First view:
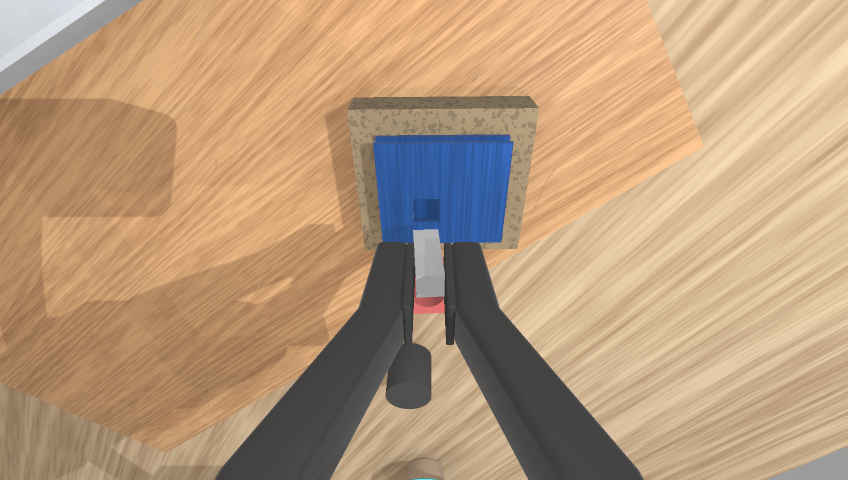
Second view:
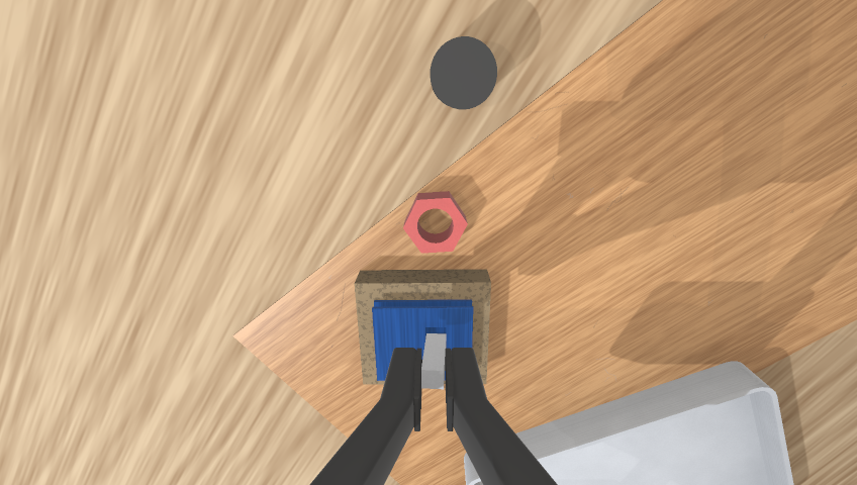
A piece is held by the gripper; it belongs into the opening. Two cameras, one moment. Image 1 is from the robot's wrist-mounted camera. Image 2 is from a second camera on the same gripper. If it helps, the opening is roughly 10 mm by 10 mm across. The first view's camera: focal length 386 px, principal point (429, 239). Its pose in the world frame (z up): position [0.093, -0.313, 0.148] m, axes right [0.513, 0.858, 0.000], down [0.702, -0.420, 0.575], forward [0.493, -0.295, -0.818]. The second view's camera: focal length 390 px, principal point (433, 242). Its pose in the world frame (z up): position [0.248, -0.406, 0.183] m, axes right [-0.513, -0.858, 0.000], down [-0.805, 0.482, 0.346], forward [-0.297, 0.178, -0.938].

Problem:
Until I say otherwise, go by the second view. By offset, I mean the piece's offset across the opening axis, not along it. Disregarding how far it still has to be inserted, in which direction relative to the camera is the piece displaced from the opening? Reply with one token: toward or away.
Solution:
toward
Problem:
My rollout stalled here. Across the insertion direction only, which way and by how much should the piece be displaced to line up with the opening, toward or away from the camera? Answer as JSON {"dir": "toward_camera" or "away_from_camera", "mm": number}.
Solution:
{"dir": "away_from_camera", "mm": 5.0}
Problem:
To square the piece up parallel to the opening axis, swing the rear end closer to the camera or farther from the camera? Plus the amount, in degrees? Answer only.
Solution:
0°
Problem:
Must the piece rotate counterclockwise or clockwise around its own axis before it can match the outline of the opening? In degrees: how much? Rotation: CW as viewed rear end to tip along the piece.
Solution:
counterclockwise, 1°
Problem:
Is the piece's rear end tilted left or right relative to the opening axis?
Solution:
left
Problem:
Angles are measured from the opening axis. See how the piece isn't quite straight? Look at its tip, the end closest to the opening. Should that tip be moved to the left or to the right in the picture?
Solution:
Left
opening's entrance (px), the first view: (426, 210)
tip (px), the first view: (425, 239)
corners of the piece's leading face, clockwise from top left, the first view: (413, 230), (438, 229), (437, 249), (413, 250)
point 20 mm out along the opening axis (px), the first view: (425, 241)
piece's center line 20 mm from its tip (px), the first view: (429, 276)
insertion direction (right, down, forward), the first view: [0.00, -0.57, 0.82]
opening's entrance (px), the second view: (435, 336)
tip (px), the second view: (436, 342)
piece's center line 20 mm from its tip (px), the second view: (433, 371)
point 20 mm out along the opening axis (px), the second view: (436, 363)
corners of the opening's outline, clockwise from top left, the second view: (425, 327), (446, 327), (446, 345), (425, 345)
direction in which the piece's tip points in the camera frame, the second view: [0.07, -0.35, 0.94]
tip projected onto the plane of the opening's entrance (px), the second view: (436, 327)
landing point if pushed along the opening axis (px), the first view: (425, 222)
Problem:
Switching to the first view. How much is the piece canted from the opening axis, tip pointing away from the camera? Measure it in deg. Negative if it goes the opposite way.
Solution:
0
